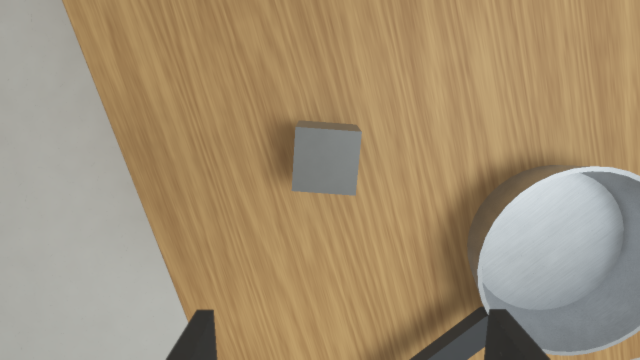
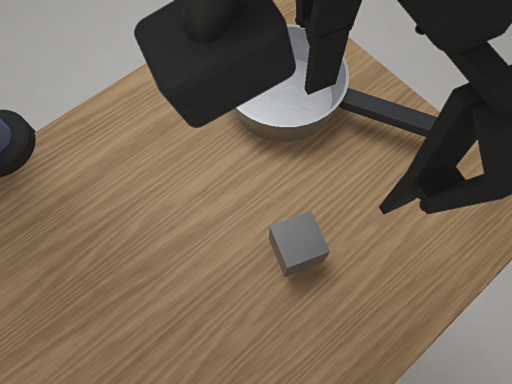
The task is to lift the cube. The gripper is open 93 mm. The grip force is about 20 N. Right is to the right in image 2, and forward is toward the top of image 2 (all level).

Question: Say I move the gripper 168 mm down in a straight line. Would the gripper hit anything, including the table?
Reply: No
